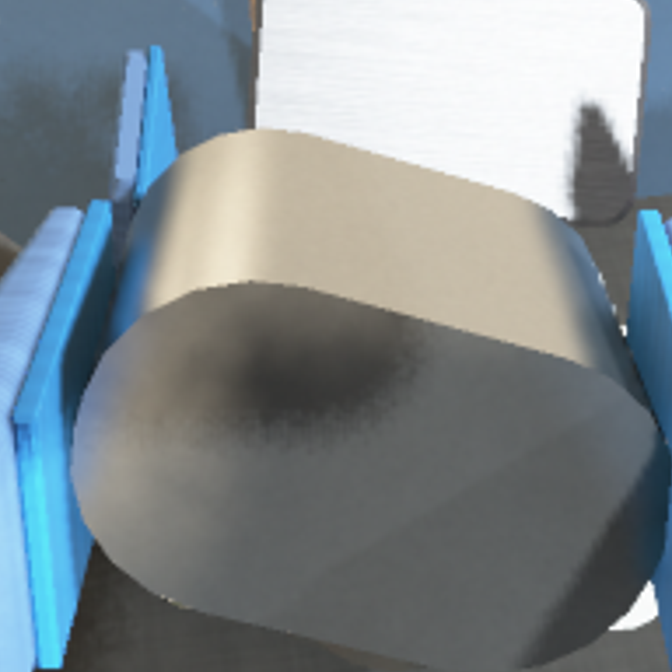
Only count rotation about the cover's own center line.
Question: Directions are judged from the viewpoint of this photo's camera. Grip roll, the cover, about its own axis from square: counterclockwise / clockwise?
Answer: clockwise
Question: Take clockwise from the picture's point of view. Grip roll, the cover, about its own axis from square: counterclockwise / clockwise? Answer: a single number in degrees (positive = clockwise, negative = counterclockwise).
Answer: 17
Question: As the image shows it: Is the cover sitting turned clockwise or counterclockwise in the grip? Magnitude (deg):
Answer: 17° clockwise
